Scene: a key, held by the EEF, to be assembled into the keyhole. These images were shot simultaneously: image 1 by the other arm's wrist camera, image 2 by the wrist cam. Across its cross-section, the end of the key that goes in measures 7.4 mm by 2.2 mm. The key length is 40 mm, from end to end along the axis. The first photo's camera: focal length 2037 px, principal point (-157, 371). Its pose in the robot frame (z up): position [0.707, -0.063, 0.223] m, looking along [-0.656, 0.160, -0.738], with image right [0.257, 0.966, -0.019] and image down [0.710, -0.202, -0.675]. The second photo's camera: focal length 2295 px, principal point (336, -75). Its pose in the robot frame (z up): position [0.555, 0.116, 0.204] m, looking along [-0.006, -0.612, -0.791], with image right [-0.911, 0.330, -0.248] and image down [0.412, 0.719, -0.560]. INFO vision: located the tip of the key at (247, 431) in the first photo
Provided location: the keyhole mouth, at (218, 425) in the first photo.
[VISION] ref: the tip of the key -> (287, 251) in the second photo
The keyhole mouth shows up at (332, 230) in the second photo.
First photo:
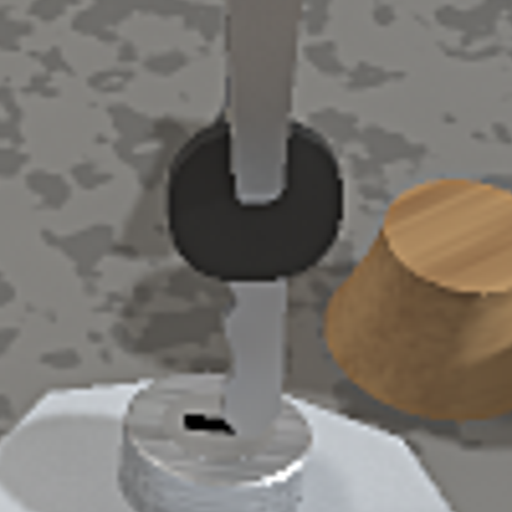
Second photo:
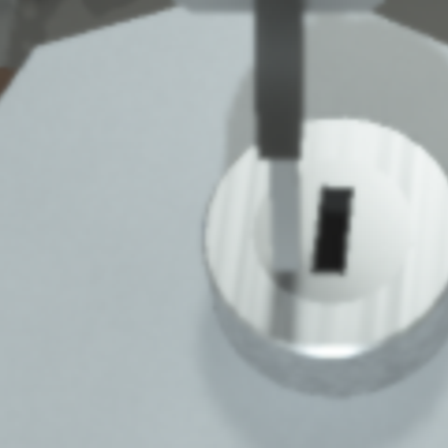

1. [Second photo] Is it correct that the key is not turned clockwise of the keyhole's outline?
Yes

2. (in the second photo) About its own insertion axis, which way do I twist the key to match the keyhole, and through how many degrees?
Clockwise, through 5.9 degrees.

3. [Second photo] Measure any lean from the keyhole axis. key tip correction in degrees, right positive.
4.0

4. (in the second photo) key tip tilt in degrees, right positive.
-4.0

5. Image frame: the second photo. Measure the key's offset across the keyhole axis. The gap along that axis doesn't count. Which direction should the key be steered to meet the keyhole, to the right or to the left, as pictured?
It should be steered to the right.

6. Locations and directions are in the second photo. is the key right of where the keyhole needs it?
no

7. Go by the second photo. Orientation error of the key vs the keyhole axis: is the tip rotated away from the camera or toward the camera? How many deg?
5.8° toward

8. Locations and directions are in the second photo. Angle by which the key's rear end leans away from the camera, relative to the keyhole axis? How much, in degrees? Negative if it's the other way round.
5.8

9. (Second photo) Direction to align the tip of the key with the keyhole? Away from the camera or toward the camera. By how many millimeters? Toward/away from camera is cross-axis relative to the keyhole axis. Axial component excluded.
2.4 mm away

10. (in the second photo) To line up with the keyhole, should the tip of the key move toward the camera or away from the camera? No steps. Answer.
Away

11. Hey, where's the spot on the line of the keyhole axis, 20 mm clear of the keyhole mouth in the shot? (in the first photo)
(241, 285)

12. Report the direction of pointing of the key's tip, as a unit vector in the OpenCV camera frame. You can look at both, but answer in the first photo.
[0.09, 0.84, 0.54]

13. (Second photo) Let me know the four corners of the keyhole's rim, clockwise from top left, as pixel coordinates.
(320, 185), (354, 187), (345, 275), (310, 273)

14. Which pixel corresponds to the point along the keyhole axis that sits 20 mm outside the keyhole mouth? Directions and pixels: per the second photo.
(317, 111)

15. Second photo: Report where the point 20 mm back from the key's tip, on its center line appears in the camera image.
(283, 107)

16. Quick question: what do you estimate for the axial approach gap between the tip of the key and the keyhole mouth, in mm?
2.2

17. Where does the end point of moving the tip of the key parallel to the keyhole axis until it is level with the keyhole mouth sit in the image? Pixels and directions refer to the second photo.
(289, 263)

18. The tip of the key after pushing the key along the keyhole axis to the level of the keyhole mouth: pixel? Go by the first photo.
(245, 446)
